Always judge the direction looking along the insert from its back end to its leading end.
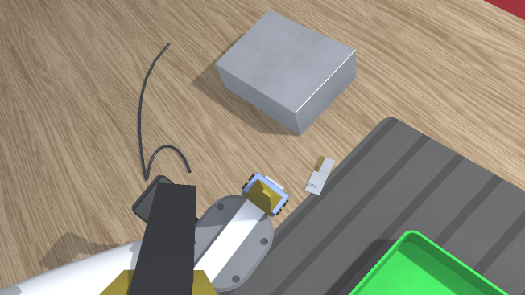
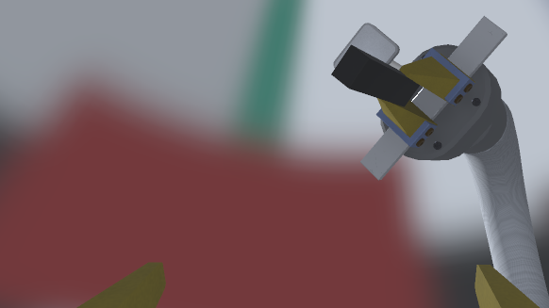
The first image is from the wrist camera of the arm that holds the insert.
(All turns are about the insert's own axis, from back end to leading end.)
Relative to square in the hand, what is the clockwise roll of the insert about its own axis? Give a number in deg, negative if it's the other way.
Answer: 5
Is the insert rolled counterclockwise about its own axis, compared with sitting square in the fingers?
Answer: no
